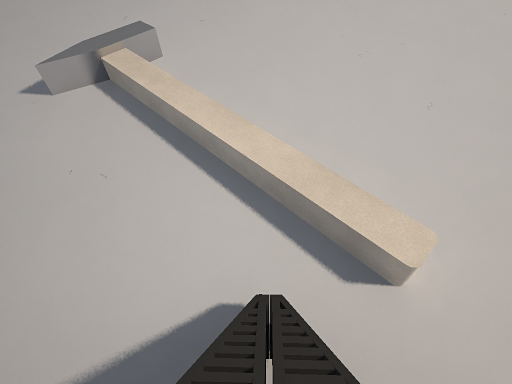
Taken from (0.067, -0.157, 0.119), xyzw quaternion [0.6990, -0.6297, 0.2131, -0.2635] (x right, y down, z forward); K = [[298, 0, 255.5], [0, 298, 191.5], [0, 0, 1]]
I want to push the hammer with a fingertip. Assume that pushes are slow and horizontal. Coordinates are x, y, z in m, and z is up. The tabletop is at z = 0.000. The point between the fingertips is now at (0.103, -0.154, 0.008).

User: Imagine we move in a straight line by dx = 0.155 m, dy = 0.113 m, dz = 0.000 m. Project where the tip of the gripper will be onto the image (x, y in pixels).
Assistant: (133, 78)

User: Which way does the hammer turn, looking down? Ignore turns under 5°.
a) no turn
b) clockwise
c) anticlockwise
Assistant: c

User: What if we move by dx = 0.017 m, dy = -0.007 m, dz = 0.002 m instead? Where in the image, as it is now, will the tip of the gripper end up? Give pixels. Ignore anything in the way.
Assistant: (291, 266)
